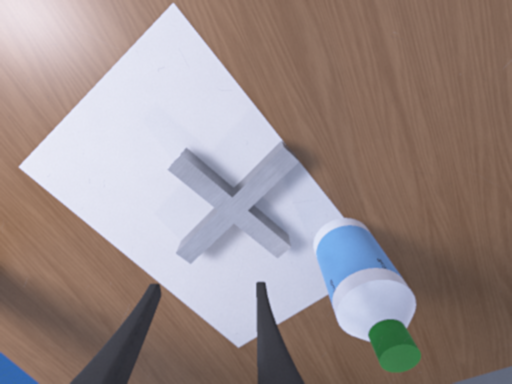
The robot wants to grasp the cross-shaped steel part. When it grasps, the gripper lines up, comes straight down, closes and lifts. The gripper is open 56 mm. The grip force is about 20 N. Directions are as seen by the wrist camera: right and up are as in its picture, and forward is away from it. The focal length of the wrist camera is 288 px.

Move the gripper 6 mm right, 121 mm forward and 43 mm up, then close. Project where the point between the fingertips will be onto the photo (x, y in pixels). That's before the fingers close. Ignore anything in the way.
(233, 205)

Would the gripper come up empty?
No.

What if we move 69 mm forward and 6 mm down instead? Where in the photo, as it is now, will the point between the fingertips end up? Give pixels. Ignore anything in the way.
(222, 268)

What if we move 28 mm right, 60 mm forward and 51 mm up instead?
(256, 198)
